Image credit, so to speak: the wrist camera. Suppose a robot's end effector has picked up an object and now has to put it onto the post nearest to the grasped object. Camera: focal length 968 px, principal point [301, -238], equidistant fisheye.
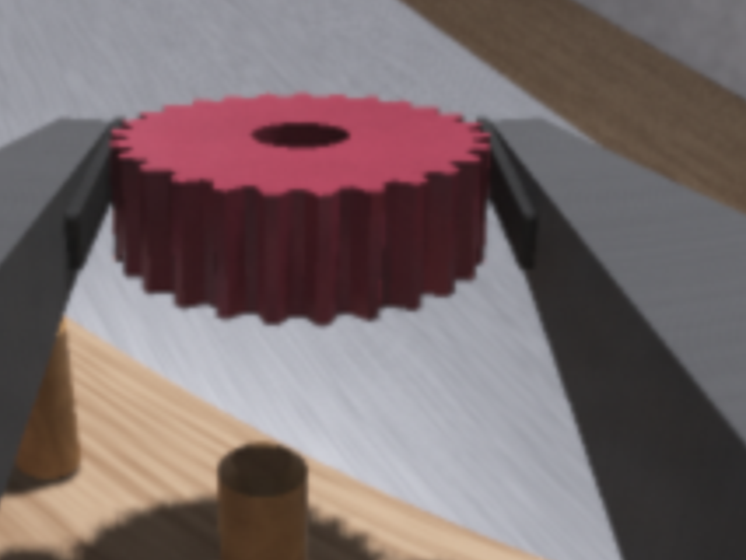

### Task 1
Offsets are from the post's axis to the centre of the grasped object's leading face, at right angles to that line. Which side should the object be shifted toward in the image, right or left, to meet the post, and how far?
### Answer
Left, 5.1 mm

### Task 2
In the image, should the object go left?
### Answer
Yes

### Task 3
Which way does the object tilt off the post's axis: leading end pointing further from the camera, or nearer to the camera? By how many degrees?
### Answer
nearer, 4.7 degrees

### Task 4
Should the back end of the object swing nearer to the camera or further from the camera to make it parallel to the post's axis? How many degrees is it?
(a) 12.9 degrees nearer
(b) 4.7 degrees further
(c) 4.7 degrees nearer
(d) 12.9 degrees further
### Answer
c

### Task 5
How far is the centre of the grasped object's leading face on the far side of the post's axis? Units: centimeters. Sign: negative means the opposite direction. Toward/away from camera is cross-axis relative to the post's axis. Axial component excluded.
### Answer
1.39

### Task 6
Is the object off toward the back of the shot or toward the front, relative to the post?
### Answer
Toward the back
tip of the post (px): [262, 458]
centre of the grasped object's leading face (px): [299, 246]
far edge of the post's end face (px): [262, 441]
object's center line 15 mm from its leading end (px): [300, 141]
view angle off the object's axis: 67.8 degrees
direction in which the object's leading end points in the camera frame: [-0.01, 0.99, -0.11]
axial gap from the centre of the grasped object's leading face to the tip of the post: 2.59 cm
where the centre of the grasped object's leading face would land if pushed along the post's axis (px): [299, 400]
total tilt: 4.7 degrees
